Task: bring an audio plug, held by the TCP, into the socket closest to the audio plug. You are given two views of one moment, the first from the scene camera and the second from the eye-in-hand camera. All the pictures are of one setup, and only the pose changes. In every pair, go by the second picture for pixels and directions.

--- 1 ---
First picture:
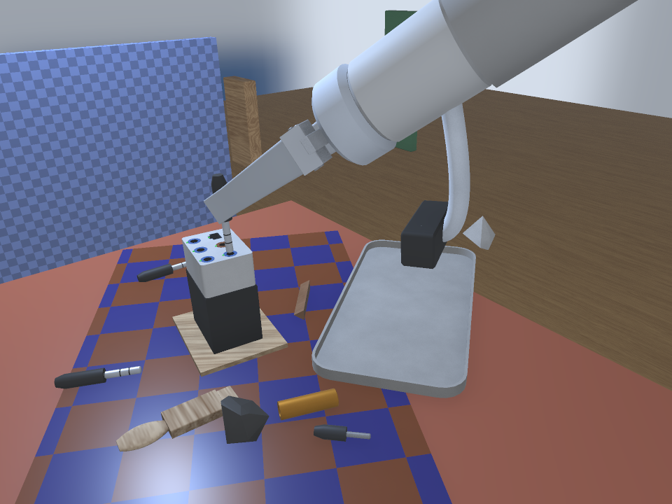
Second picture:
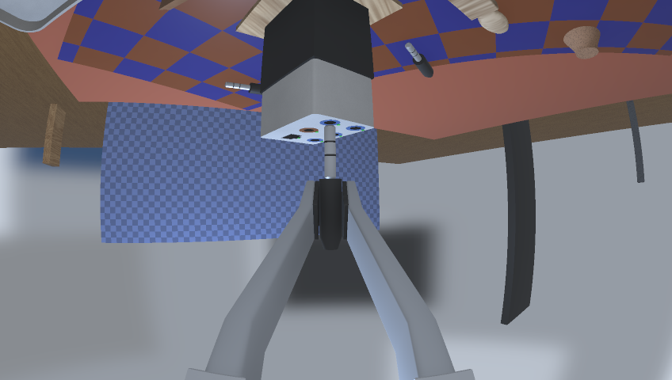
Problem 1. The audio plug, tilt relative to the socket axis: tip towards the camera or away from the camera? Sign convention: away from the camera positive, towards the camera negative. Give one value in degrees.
-3
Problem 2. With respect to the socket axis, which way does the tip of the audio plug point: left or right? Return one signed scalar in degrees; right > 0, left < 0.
0
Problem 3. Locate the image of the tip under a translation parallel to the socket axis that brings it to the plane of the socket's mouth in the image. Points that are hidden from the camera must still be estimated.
(329, 122)

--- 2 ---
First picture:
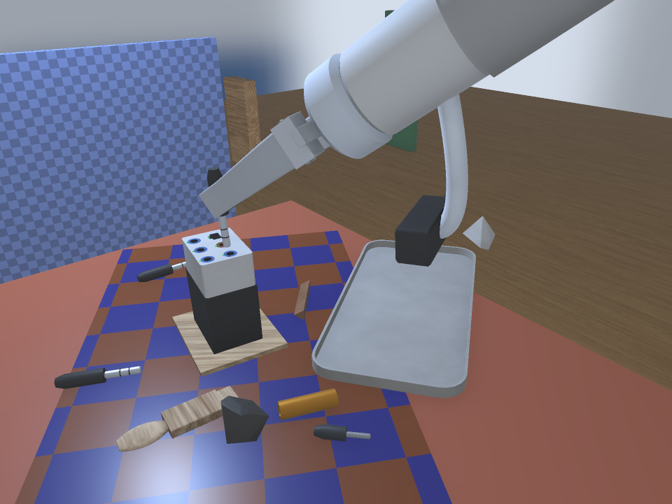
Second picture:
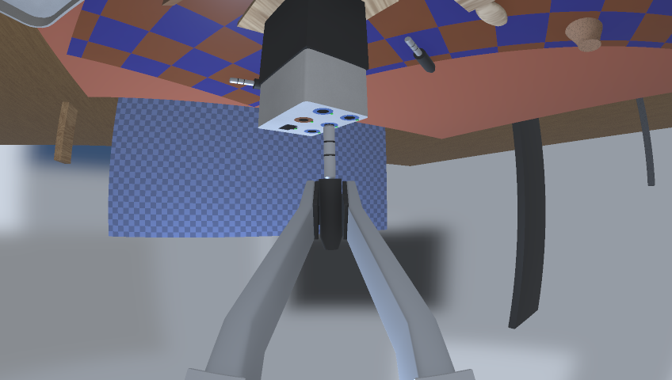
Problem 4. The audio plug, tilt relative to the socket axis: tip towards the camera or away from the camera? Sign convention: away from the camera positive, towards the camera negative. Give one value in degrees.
-3
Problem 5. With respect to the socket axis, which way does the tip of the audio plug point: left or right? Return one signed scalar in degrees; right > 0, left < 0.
-1
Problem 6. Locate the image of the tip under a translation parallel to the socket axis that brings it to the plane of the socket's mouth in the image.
(328, 111)

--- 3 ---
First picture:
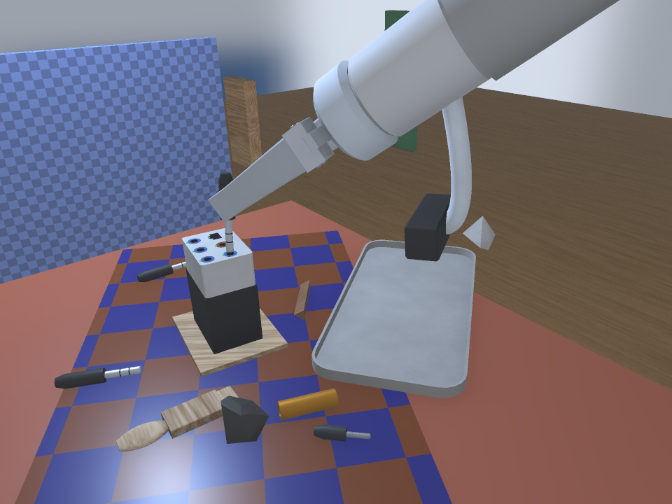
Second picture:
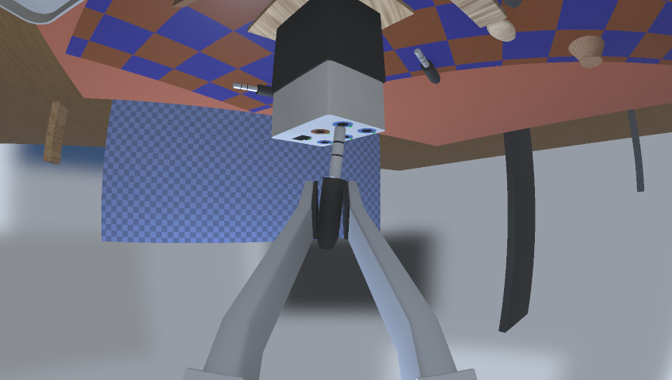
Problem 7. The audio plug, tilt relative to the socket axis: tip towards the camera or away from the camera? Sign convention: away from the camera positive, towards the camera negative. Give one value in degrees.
0
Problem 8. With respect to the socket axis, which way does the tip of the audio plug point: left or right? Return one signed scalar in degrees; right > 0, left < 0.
7
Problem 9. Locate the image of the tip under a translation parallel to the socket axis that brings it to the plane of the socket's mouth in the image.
(340, 124)
